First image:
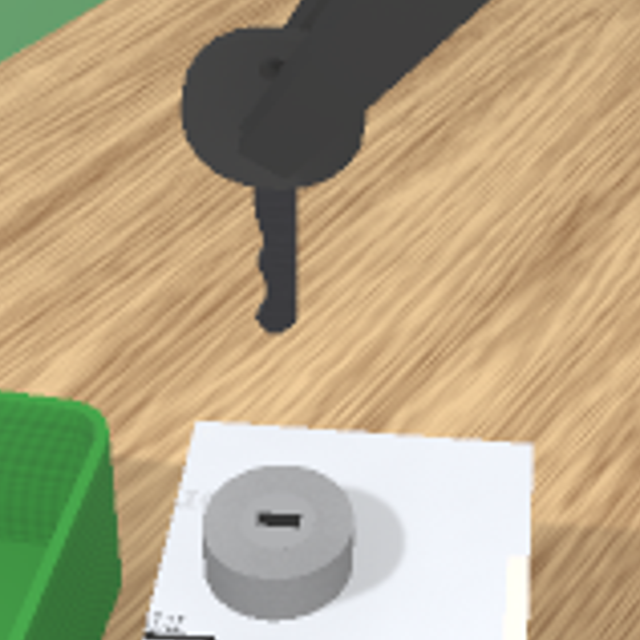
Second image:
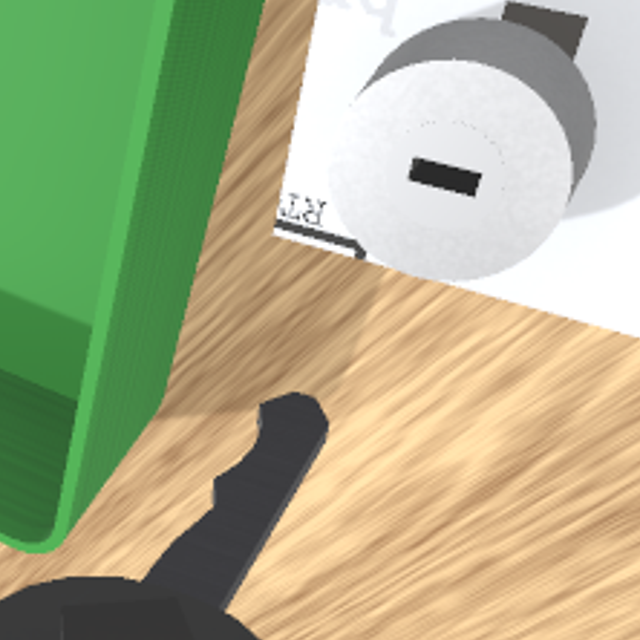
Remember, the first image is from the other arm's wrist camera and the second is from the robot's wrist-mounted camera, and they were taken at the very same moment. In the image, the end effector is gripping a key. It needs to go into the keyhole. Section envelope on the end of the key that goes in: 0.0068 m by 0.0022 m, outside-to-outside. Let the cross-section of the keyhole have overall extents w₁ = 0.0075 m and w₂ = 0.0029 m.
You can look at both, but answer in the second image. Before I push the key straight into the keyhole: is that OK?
No. Roll the key 3° clockwise, as seen from its back end. Then push it straight in.
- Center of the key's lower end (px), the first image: [276, 330]
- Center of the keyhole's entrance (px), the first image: [278, 520]
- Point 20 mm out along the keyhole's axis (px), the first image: [277, 437]
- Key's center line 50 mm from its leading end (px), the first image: [274, 63]
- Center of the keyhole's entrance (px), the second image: [444, 176]
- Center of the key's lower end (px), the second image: [303, 403]
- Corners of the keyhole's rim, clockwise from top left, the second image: [413, 156], [482, 173], [474, 197], [407, 179]
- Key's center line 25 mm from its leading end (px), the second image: [196, 574]
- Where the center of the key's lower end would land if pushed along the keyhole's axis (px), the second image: [443, 177]
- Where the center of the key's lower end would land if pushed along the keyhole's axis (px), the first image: [278, 520]
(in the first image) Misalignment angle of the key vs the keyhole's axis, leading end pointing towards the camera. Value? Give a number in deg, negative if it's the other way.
1
